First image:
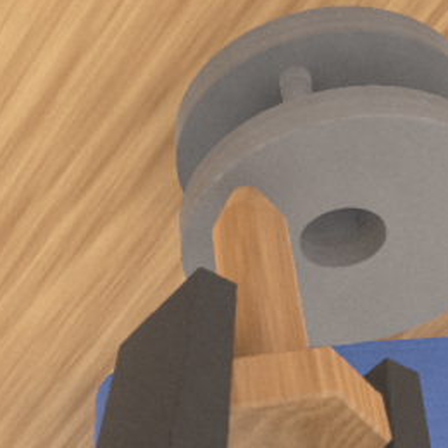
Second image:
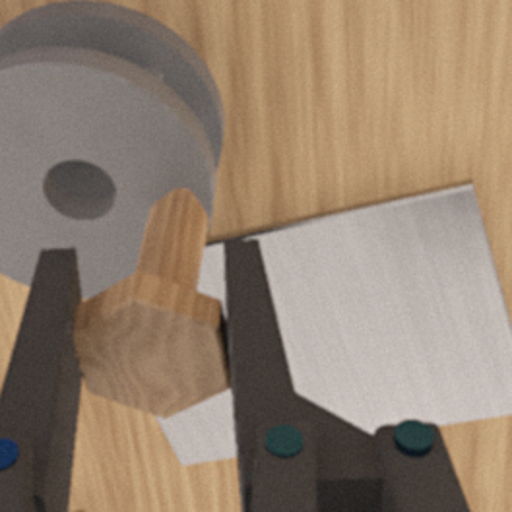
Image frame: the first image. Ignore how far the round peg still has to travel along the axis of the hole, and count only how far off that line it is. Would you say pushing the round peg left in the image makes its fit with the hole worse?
Yes
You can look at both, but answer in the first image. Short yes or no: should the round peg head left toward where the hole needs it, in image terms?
No
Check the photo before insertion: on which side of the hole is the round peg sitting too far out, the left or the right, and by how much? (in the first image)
The left, 13.6 mm
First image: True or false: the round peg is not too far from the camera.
True
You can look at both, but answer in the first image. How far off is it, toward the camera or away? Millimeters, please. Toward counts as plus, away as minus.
+13.7 mm
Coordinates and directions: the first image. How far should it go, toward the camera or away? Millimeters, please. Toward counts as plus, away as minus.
-13.7 mm
